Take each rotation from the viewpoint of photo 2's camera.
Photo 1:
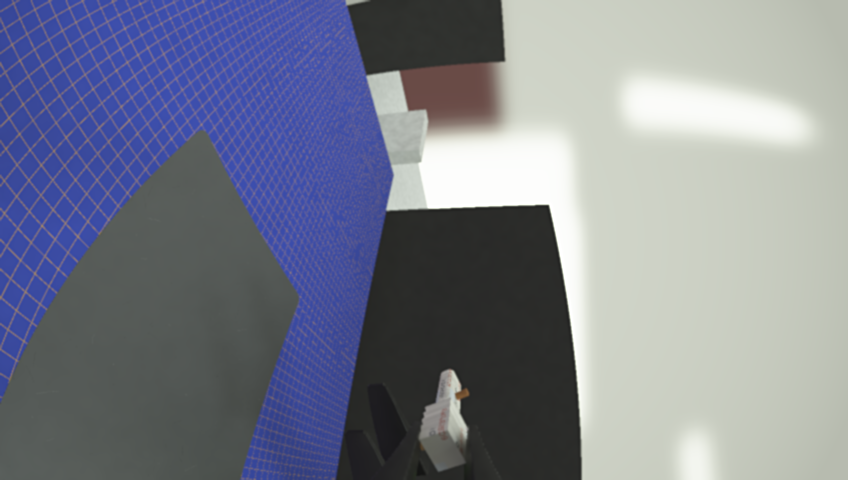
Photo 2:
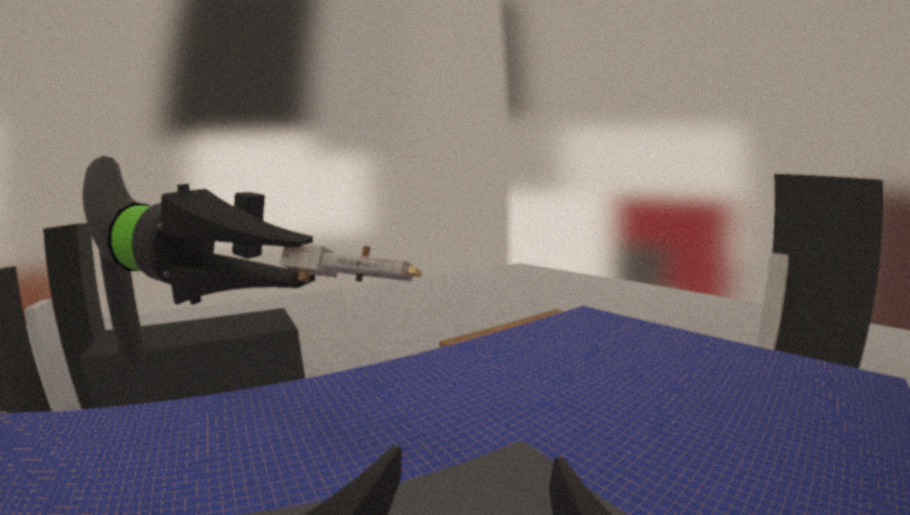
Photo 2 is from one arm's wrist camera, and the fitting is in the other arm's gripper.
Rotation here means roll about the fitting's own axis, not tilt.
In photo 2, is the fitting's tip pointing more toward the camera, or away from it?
toward
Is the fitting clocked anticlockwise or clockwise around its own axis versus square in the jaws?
clockwise
